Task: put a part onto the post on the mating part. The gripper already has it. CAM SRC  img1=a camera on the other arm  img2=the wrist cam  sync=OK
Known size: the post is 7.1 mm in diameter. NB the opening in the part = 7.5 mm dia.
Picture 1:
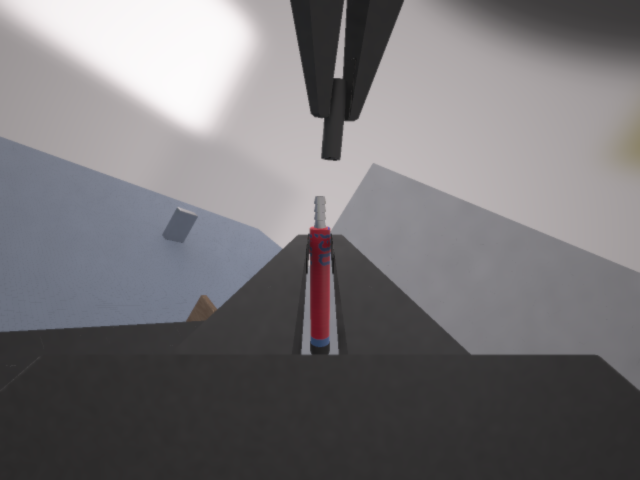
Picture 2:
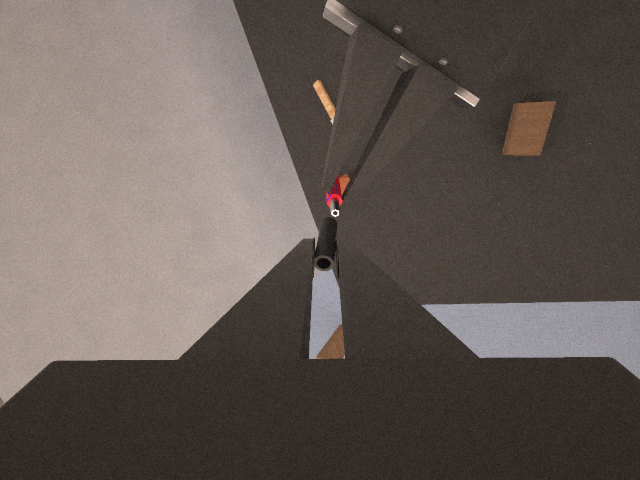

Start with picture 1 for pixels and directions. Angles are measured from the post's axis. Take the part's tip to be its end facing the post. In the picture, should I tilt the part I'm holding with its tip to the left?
No
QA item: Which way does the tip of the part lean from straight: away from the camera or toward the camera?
The tip leans 3° toward the camera.
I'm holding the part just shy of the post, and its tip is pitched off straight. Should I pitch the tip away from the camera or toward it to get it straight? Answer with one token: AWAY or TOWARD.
AWAY
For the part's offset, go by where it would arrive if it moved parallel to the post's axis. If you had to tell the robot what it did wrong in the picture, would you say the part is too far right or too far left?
I'd say it's too far right.
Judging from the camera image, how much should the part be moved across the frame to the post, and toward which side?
5.9 mm toward the left
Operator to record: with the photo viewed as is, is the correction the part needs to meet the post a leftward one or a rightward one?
Leftward
